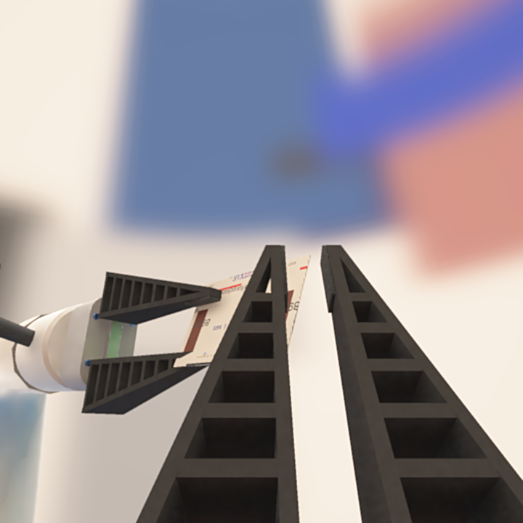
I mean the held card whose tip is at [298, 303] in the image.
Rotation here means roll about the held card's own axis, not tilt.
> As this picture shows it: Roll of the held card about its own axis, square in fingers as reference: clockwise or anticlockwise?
Clockwise
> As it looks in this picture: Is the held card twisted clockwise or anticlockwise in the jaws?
Clockwise
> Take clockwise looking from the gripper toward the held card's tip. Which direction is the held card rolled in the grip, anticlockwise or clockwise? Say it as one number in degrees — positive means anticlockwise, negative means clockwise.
17
